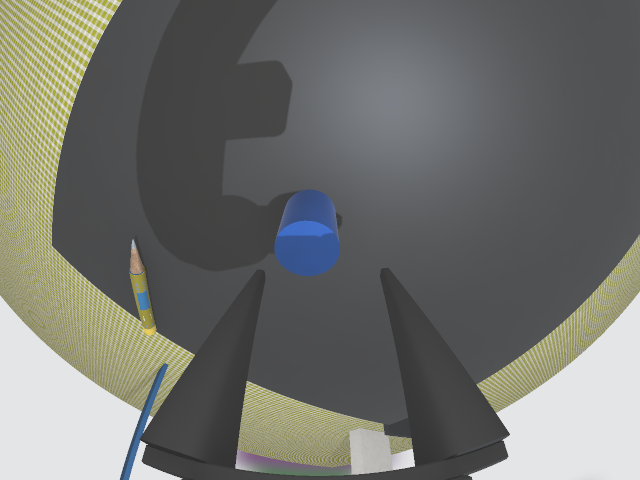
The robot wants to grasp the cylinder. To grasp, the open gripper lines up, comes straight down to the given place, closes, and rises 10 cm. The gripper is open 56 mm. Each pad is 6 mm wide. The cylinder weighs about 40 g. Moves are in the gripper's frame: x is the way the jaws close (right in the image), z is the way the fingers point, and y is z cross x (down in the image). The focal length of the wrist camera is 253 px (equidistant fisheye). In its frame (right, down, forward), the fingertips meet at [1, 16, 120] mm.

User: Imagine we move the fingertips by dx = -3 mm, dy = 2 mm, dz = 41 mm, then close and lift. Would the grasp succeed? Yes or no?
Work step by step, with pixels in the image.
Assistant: Open fingertips: [273, 234] and [362, 233]
Their height above the table: 22 mm
Way in: clear.
The fingers overlap it by 24 mm from their tips.
Width at the pads: 34 mm
Once gripped, the pads press on it head-on.
Weight: about 40 g
Center of mass: [308, 229], 4 mm horizontally from the middle of where it's gripped
The pads can hold that.
Answer: Yes

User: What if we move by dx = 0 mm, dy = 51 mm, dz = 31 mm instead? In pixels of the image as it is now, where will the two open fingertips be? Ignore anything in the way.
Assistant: [283, 303] and [363, 302]

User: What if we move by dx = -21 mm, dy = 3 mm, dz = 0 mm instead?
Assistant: [226, 277] and [337, 277]
